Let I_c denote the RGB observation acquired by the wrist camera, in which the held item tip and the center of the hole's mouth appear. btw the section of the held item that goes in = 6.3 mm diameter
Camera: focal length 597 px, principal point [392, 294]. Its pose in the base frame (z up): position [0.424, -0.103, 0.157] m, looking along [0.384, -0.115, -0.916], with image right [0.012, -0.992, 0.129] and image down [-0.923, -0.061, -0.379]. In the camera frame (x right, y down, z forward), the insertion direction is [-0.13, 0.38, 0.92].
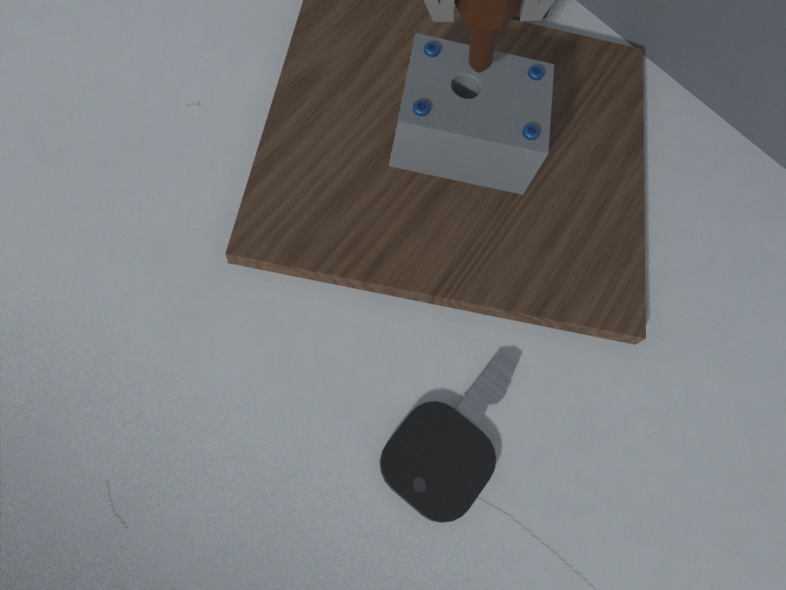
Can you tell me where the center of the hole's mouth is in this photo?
[466, 86]

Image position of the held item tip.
[479, 68]

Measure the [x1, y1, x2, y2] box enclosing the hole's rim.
[451, 74, 480, 98]

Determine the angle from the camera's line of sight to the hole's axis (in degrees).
44

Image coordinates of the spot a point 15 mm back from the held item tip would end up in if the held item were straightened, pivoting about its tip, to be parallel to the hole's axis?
[495, 24]

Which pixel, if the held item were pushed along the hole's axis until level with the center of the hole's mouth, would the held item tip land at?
[472, 86]

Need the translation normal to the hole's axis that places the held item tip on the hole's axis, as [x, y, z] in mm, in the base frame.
[0.0, 1.9, 0.0]

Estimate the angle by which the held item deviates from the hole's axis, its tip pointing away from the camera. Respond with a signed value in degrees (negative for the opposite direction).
+15

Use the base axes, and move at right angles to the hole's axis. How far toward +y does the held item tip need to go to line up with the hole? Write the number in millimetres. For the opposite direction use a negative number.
+1.9

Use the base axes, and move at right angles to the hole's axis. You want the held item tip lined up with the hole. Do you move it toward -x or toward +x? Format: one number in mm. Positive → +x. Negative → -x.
0.0

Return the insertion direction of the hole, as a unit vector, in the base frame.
[0.00, 0.00, -1.00]

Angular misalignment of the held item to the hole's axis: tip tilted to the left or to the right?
right
